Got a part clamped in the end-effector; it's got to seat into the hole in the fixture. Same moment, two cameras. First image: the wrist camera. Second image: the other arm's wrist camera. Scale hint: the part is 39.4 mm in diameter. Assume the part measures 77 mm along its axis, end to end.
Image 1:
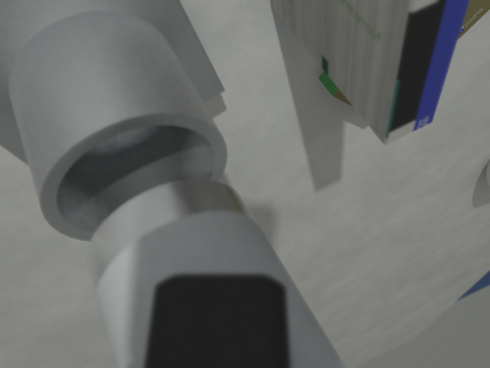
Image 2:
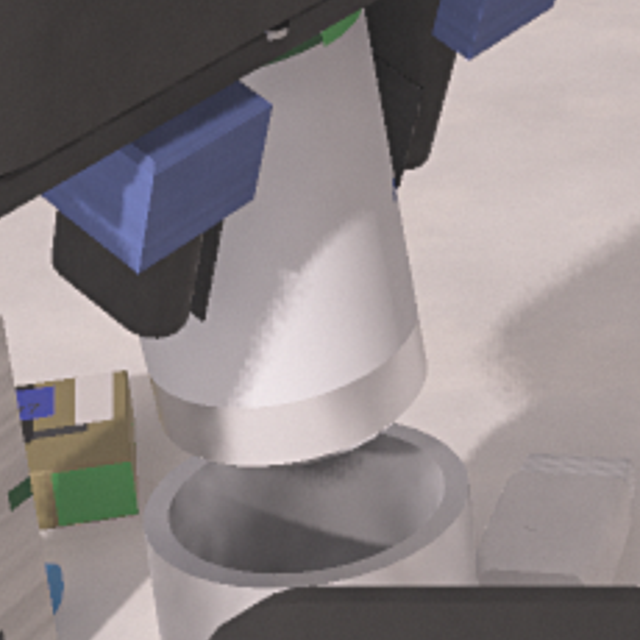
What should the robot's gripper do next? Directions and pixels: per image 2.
Tilt the part's back end 5° right and 4° away from the camera, pivoting on its leading end. Shift the part 2.0 mm towards the camera. Then guide it straight in.
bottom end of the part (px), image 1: (168, 234)
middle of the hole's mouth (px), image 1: (140, 184)
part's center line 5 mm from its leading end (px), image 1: (175, 250)
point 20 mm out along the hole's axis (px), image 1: (168, 249)
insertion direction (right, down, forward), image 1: [-0.43, -0.74, 0.51]
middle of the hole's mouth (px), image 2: (307, 496)
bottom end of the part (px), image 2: (296, 397)
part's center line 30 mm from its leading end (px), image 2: (258, 218)
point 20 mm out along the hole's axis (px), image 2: (293, 376)
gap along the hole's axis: 15.5 mm
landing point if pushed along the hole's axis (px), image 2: (307, 489)
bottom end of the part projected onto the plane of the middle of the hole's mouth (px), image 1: (147, 186)
